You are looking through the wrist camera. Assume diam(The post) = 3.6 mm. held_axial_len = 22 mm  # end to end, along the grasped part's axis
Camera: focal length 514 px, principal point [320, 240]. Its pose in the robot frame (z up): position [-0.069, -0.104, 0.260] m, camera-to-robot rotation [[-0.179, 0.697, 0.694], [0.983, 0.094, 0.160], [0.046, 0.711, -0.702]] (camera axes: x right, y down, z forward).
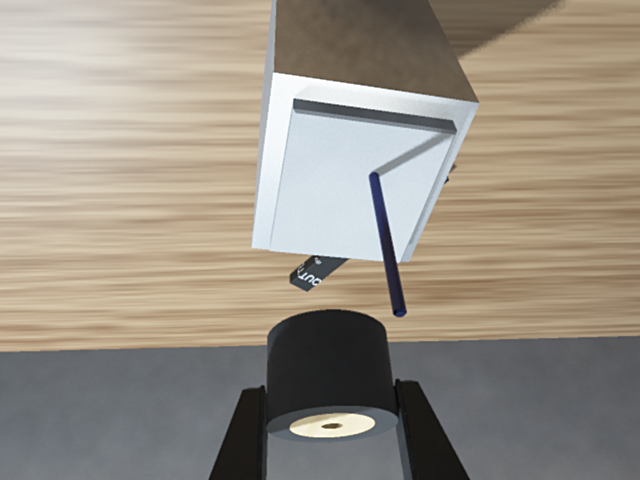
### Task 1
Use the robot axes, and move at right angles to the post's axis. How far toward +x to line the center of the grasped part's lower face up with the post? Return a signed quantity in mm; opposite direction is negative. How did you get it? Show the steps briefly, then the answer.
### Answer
Move to the right ≈ 18.6 mm, along [-0.31, 0.95, 0.00]
Move away from the viewer ≈ 0.0 mm, along [0.95, 0.31, 0.00]
x: 18.6 × -0.31 + 0.0 × 0.95 = -5.8 mm
Answer: -5.8

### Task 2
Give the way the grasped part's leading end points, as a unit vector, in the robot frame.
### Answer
[-0.17, -0.04, -0.98]

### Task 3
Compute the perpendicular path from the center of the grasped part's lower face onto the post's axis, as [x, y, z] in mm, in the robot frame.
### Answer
[-5.8, 17.7, 0.0]

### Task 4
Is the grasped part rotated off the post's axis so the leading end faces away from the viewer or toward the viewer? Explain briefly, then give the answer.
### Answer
If it were straight, the grasped part would be seen about 56° from end-on
It's seen about 66° from end-on
Its back end leans 66 - 56 = 10° away from the viewer, so its leading end points toward the viewer
Answer: toward

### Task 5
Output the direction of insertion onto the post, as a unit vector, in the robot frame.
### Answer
[0.00, 0.00, -1.00]

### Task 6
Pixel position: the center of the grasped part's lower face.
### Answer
[326, 334]

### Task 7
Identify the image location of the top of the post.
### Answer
[400, 314]

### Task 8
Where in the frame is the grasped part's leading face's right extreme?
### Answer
[385, 329]

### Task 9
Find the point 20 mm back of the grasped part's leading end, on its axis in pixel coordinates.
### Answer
[331, 417]

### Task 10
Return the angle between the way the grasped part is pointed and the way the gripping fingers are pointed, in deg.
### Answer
11°

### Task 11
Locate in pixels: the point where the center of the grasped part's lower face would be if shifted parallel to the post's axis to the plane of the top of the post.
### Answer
[325, 323]

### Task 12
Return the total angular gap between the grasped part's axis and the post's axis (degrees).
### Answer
10°
